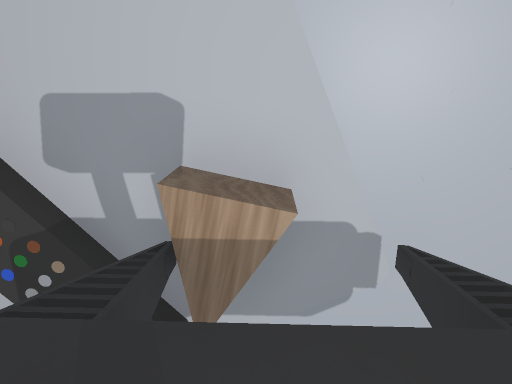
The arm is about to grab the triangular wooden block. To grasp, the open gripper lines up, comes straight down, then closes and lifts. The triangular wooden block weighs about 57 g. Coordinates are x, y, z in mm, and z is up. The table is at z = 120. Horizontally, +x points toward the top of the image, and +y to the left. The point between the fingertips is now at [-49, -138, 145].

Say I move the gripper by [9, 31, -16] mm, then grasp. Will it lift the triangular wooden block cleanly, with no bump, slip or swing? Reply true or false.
true
